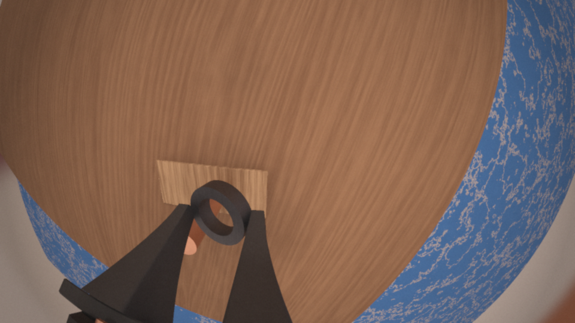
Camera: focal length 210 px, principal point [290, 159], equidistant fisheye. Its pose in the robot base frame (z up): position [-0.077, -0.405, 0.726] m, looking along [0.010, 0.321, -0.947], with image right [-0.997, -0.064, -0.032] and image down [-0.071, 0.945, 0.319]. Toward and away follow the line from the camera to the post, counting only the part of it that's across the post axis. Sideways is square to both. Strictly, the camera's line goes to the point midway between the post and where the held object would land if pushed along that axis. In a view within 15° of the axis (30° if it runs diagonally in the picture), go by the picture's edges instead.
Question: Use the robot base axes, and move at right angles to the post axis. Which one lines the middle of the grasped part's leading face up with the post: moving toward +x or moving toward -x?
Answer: +x

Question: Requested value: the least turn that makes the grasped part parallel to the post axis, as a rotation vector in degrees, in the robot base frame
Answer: [1, -18, 0]

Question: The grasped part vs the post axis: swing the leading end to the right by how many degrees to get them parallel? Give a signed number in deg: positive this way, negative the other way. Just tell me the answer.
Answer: -14.3

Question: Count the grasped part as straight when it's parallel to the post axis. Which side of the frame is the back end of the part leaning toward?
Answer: Left

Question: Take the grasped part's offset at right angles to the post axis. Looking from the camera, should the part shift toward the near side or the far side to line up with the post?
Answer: Far side

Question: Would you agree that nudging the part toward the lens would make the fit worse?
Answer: Yes

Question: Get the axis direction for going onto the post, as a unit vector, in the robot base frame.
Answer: [0.00, 0.00, -1.00]

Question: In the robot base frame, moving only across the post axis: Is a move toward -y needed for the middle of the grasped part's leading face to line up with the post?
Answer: no

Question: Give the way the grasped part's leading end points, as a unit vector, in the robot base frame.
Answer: [-0.30, -0.01, -0.95]
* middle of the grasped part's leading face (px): [225, 209]
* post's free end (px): [183, 243]
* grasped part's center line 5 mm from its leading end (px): [217, 216]
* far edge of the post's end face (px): [179, 251]
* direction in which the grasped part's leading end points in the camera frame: [0.33, -0.30, 0.89]
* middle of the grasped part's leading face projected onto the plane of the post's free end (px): [229, 201]
